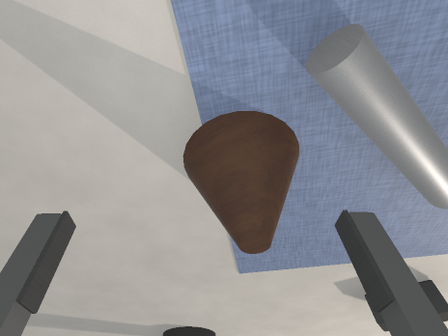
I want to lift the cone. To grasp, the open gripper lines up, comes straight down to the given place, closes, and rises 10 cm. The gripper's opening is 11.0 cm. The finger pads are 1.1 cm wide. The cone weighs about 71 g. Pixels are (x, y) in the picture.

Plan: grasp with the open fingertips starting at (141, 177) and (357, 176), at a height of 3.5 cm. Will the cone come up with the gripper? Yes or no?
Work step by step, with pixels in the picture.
Way in: clear.
The fingers overlap it by 1.1 cm from their tips.
They meet a corner or a slope.
That's too steep for friction to hold.
Answer: No
